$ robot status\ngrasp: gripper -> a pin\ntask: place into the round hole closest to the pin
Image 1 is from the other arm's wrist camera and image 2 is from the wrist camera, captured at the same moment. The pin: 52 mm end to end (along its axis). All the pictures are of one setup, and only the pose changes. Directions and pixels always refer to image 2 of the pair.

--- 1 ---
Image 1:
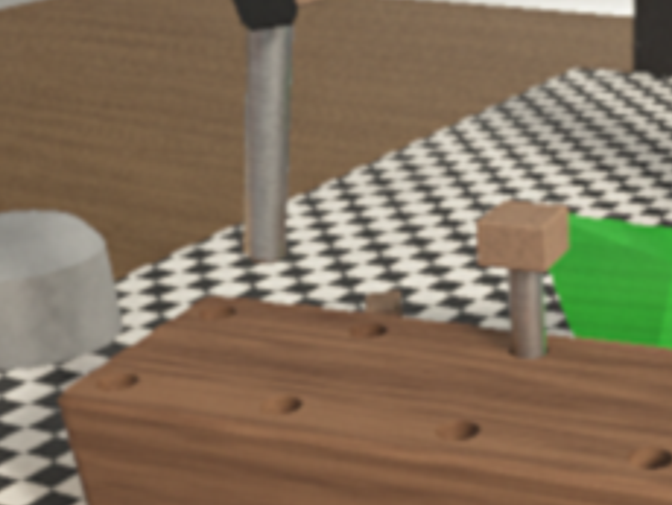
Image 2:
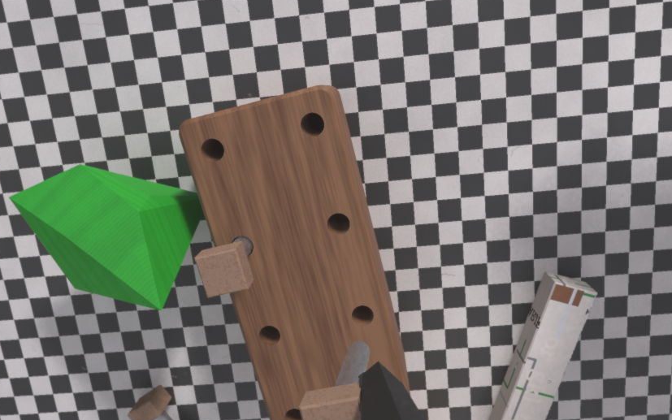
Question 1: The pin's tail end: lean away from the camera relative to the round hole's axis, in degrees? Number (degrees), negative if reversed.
-9
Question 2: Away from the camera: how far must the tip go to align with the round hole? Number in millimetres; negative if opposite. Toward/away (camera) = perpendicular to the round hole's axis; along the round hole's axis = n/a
1.1
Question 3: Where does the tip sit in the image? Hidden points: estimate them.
[359, 350]
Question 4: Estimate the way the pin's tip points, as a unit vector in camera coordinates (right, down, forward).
[0.13, -0.07, 0.99]

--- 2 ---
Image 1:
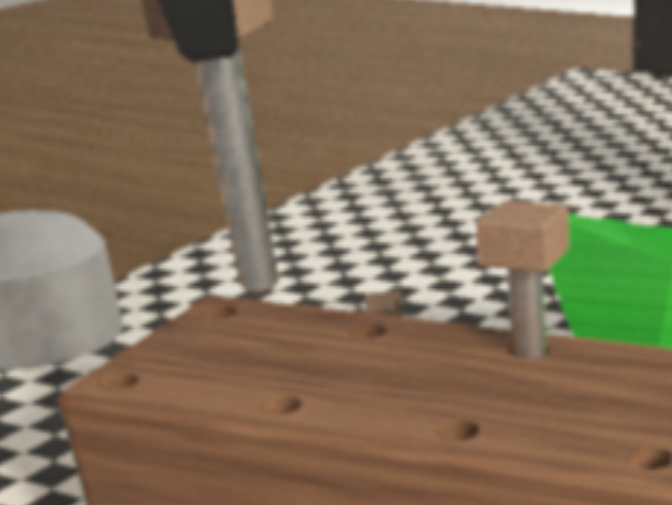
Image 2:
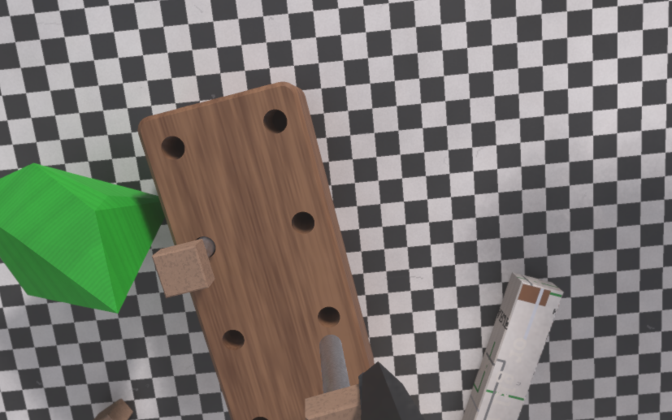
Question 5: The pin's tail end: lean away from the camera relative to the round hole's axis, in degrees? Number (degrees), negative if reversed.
-4
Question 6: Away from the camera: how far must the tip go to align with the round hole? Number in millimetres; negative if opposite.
1.0
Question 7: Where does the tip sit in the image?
[330, 343]
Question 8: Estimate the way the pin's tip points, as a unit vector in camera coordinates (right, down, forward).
[-0.07, -0.13, 0.99]

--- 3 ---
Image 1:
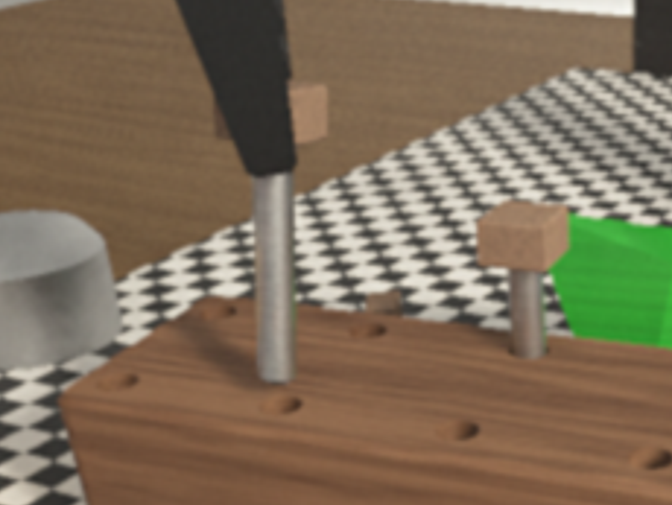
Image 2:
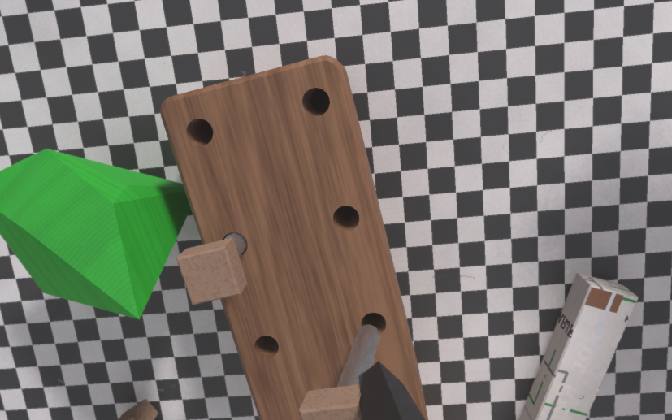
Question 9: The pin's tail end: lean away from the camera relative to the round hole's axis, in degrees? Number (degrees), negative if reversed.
-2
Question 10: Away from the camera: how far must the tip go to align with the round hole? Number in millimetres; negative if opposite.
-1.2
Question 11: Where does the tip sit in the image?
[369, 333]
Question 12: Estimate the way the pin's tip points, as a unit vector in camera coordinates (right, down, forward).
[0.19, -0.19, 0.96]

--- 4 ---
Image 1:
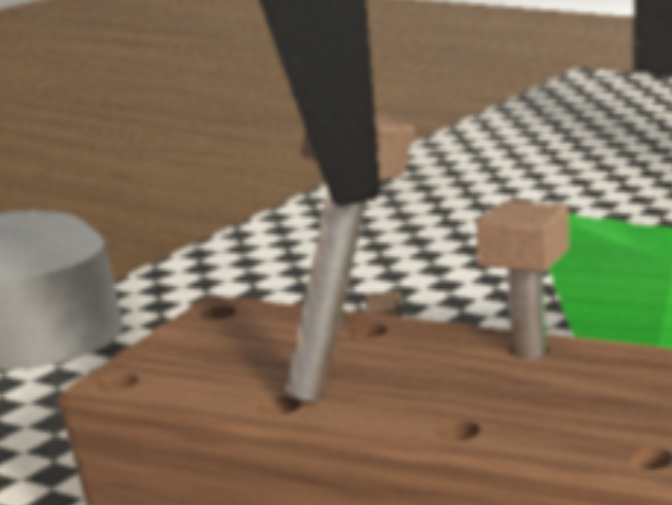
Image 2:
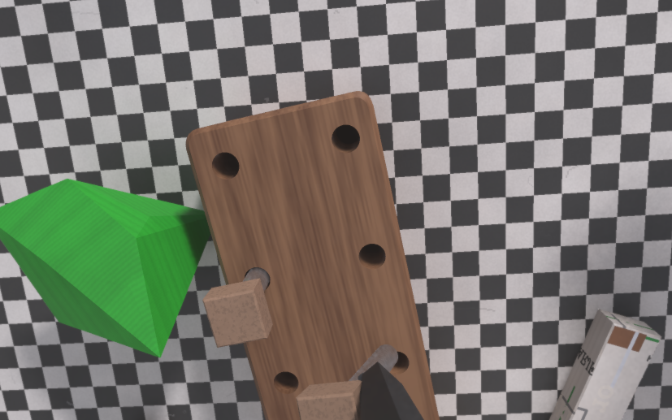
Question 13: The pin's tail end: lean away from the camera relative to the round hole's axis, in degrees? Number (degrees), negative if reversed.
-13
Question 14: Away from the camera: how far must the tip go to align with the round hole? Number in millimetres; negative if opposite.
3.6
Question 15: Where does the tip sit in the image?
[387, 354]
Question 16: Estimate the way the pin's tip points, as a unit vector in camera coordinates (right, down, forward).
[0.33, -0.03, 0.94]

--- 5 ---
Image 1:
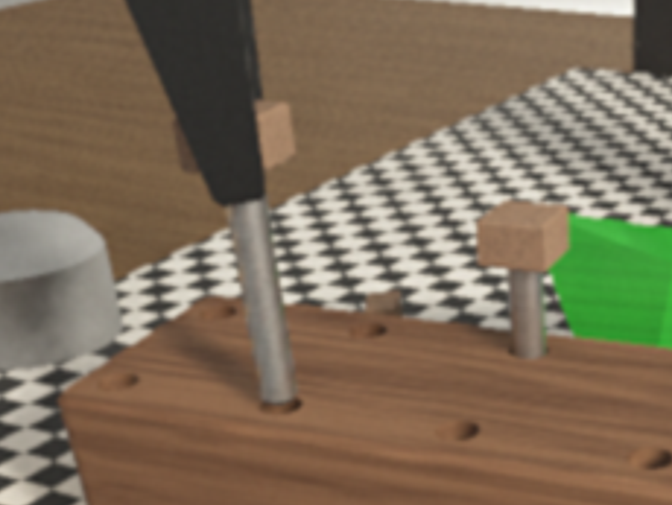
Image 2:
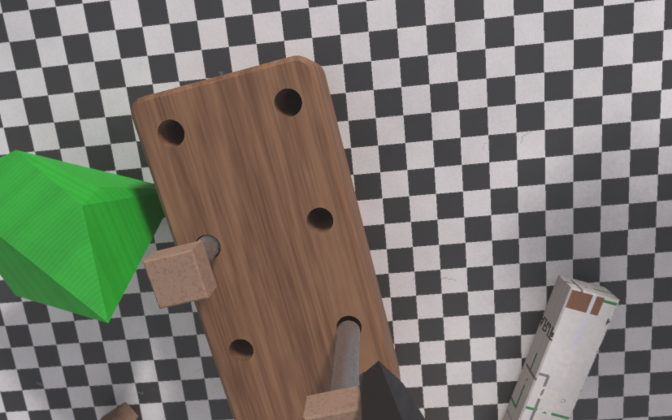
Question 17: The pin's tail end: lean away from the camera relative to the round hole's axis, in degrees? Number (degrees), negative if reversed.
0
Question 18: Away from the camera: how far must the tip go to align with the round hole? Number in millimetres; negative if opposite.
0.0
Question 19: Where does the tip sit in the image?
[348, 329]
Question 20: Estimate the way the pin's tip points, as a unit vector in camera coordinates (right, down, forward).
[0.05, -0.23, 0.97]

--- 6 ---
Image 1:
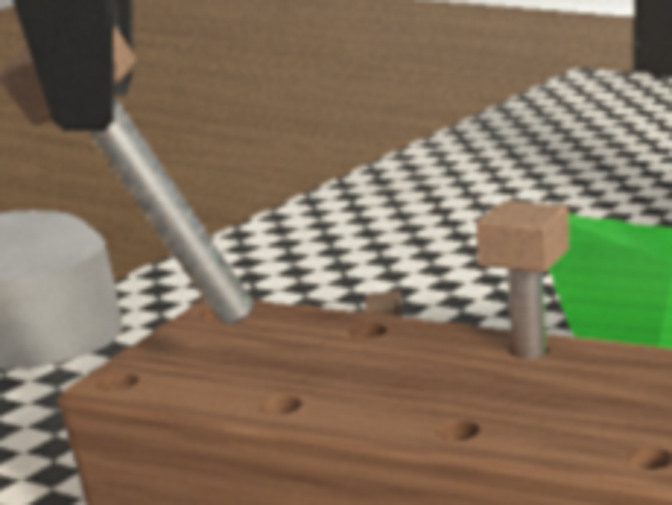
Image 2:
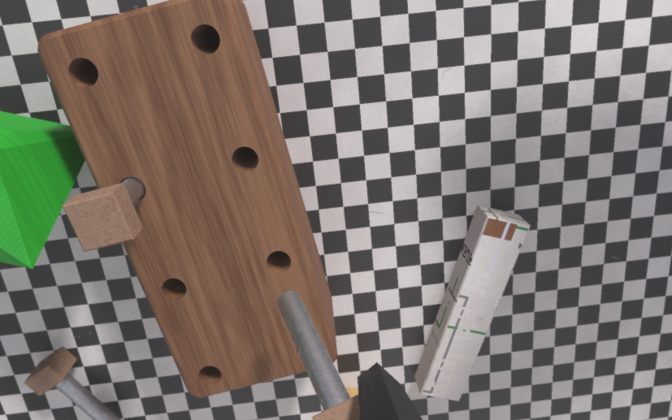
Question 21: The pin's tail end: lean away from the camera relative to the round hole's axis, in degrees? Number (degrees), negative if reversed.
12
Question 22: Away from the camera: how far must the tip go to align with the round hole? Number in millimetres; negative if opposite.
-2.6
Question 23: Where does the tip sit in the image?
[287, 297]
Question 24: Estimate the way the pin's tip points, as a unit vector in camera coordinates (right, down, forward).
[-0.38, -0.52, 0.76]
